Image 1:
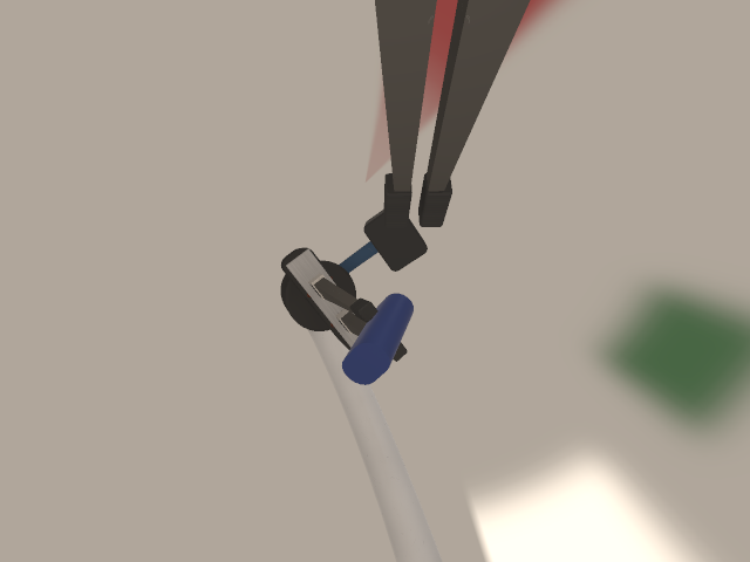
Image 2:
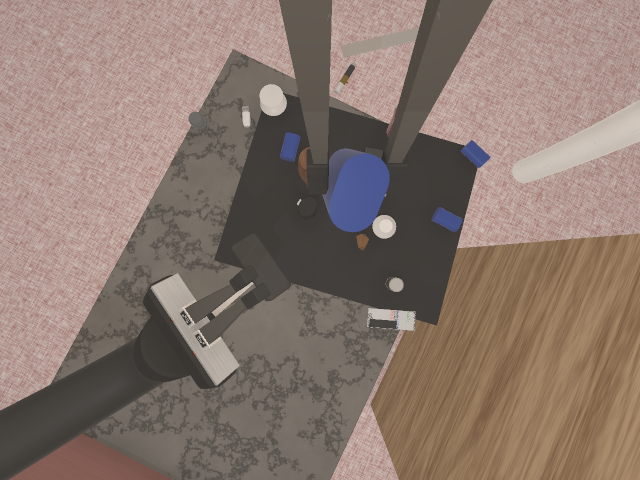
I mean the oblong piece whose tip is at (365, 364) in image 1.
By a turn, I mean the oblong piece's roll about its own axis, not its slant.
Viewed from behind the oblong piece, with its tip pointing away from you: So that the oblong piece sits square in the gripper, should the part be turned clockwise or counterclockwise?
counterclockwise

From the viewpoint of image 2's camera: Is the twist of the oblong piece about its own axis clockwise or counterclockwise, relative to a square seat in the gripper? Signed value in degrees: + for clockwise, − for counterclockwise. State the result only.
19.1

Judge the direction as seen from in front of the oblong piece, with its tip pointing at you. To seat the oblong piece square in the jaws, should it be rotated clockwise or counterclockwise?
clockwise

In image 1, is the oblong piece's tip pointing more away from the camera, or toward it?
toward

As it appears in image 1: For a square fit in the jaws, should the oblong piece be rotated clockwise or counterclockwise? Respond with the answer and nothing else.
clockwise
